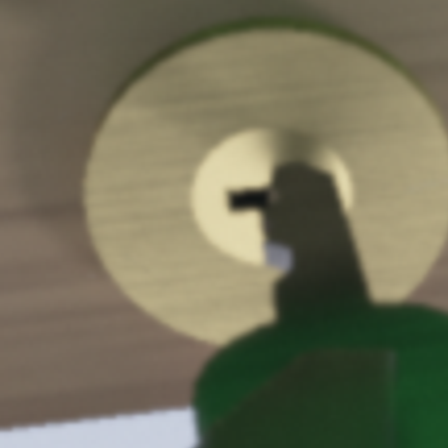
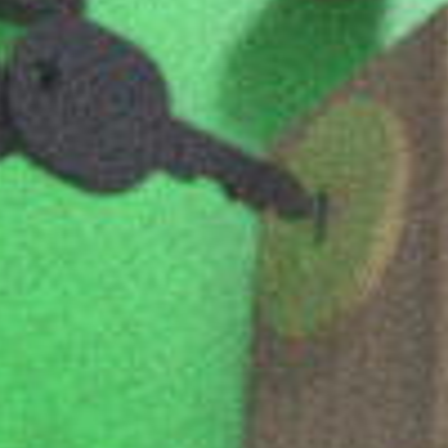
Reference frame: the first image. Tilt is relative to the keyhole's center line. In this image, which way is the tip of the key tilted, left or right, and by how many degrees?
Left, 6 degrees
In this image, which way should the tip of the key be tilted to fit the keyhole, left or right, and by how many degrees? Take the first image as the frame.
Right, 6 degrees
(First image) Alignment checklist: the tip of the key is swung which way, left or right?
left
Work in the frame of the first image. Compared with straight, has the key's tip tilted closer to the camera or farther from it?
Closer to the camera.
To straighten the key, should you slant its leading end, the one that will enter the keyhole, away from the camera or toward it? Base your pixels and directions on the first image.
away
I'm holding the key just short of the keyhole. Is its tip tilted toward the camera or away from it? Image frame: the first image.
Toward the camera.
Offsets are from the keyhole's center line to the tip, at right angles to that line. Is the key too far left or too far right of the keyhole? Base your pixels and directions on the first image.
right
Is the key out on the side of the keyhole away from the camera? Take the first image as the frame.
No
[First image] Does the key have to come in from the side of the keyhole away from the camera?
No
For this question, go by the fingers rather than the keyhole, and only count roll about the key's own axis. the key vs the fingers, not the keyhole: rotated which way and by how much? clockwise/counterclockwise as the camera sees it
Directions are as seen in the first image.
counterclockwise, 6°
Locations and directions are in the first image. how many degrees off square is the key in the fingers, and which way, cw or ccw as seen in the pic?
6° ccw
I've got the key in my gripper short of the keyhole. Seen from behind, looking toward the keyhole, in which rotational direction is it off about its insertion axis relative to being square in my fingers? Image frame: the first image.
Counter-clockwise
